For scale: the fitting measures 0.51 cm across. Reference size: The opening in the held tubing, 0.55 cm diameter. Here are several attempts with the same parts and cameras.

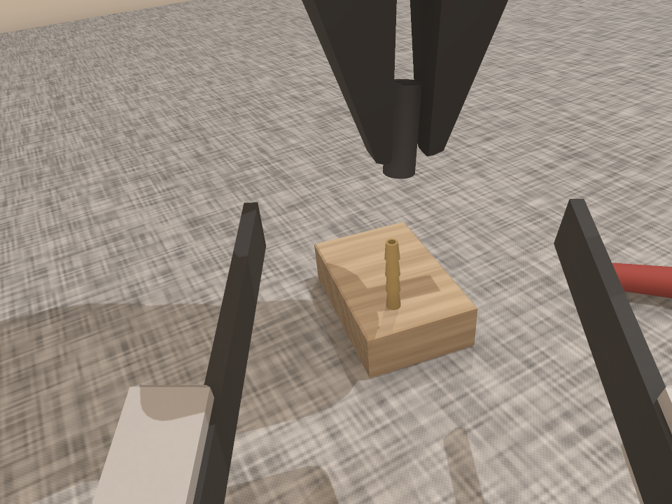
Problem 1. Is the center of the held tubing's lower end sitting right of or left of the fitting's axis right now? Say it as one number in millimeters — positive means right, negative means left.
+2.5
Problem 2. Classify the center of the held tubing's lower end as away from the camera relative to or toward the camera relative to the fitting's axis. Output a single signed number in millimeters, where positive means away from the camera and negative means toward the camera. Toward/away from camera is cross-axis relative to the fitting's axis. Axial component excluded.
-3.6
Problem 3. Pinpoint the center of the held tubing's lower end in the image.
(398, 173)

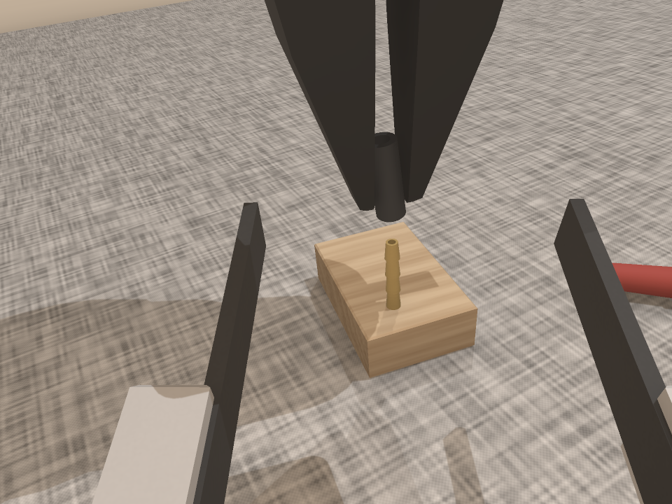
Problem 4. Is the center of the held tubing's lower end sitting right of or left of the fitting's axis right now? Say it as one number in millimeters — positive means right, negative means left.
0.0
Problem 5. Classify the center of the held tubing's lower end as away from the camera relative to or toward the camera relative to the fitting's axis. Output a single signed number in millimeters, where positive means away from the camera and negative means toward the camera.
0.0
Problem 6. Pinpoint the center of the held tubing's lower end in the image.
(391, 213)

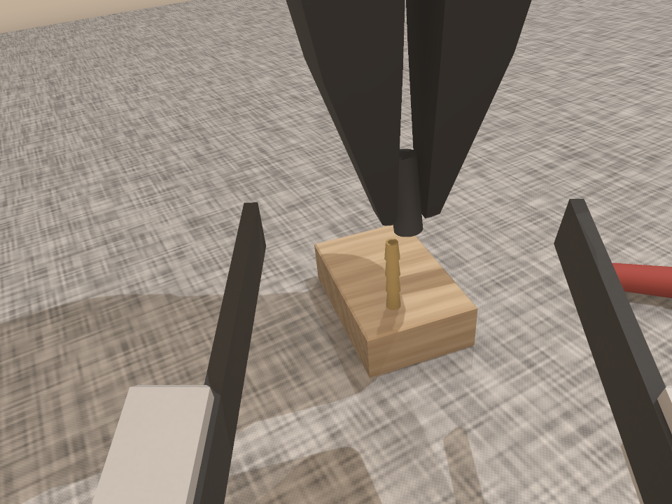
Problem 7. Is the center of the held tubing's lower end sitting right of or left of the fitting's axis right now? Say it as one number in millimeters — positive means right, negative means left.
+5.3
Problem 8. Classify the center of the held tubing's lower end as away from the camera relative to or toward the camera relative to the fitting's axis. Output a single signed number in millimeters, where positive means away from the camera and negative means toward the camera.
+1.4
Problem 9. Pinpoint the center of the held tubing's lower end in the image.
(408, 230)

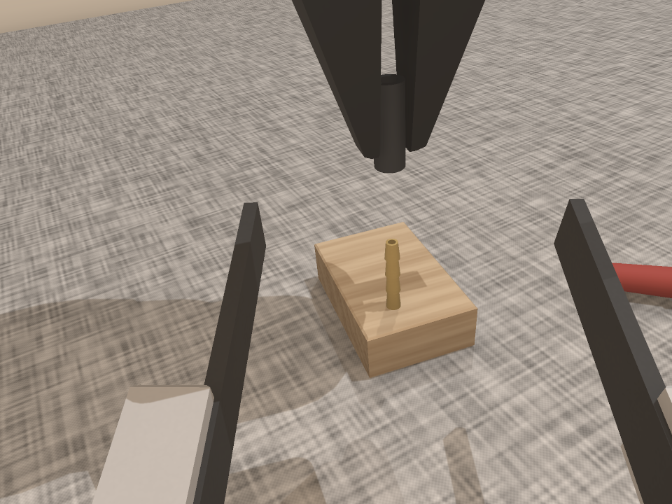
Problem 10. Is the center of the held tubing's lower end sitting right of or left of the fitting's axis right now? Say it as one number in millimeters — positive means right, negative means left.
0.0
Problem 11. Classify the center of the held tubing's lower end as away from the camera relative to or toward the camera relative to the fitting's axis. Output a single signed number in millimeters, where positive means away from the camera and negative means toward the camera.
0.0
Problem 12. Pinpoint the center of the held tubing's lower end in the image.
(389, 166)

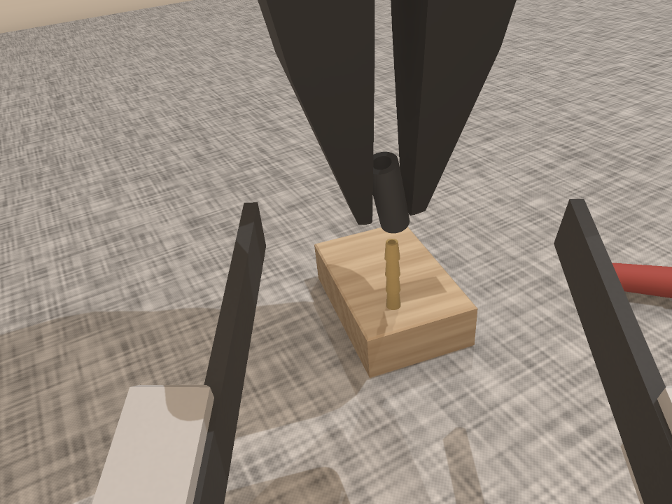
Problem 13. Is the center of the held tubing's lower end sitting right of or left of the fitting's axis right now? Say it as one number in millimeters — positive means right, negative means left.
+1.2
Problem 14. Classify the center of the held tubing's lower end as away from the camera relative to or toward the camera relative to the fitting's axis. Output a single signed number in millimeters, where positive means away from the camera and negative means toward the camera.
+0.7
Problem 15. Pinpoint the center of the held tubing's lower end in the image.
(395, 222)

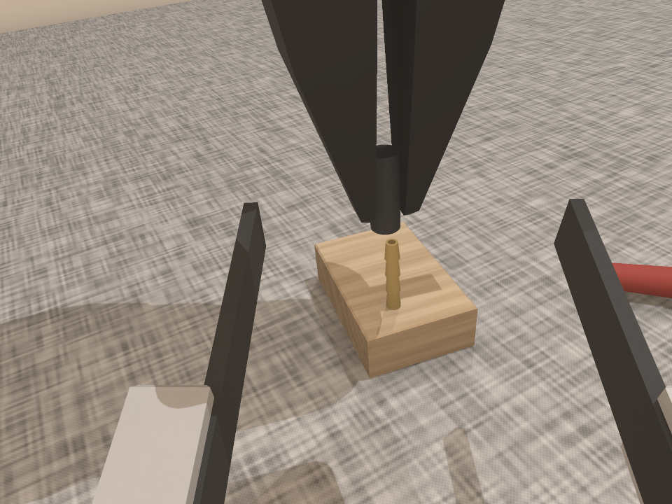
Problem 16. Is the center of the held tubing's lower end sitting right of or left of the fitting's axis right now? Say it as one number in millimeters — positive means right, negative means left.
-1.8
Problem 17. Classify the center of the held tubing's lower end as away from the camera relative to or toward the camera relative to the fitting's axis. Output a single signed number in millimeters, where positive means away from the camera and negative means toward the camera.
-2.1
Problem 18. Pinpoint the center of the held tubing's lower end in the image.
(385, 227)

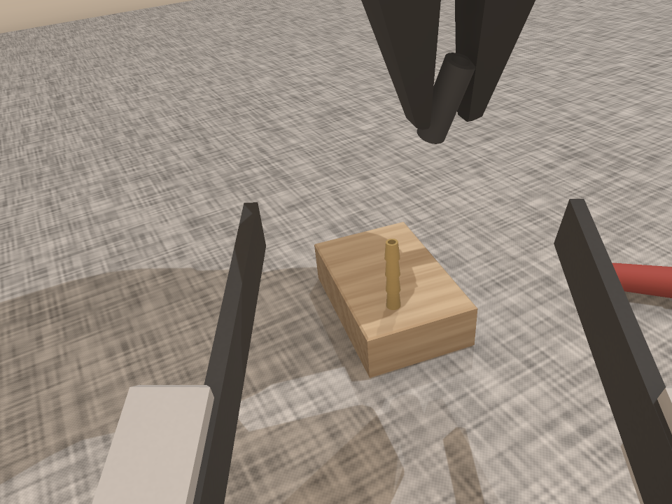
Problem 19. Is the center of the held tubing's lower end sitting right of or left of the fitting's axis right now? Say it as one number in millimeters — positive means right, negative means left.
+12.1
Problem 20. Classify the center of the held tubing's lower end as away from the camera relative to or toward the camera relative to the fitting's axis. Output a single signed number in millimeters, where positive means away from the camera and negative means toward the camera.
+18.0
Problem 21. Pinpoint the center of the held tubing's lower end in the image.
(430, 135)

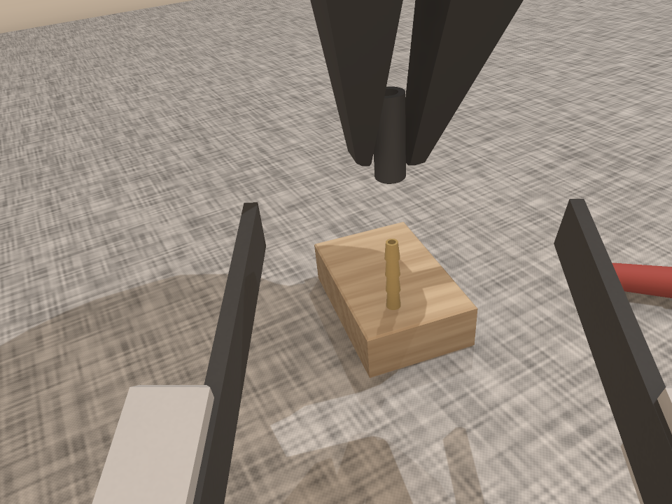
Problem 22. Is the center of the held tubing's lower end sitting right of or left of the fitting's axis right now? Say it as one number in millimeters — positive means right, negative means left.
0.0
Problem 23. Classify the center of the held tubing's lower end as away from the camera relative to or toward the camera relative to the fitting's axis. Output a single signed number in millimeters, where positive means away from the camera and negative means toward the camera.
-0.1
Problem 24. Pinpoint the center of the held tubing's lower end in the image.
(390, 177)
